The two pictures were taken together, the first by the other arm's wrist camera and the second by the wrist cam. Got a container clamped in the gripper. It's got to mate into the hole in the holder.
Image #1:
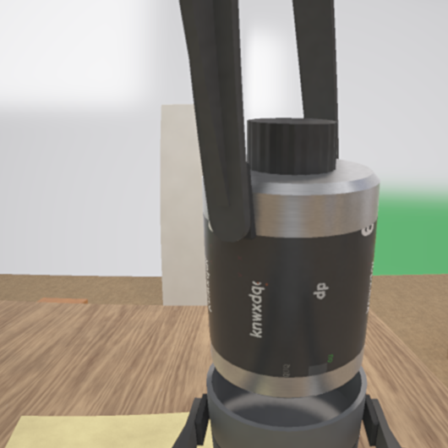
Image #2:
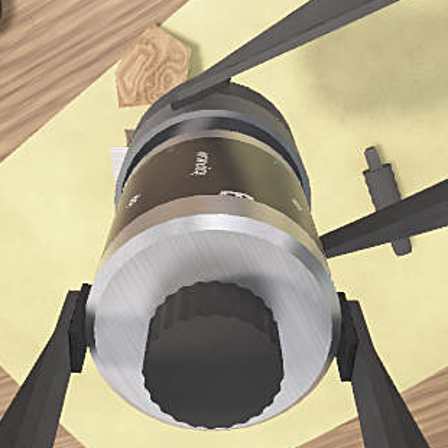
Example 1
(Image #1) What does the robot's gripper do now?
It's lined up and straight, so slide it straight in.
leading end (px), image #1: [287, 355]
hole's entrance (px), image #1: [286, 376]
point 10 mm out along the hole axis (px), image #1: [287, 350]
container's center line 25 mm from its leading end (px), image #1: [288, 280]
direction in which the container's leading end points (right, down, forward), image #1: [-0.02, 0.94, 0.34]
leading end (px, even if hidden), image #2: [213, 217]
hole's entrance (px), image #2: [213, 205]
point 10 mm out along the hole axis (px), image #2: [213, 220]
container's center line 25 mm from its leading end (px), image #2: [213, 260]
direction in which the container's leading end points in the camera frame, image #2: [0.01, -0.15, 0.99]
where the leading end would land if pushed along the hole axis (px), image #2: [213, 205]
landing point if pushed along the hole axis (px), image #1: [286, 376]
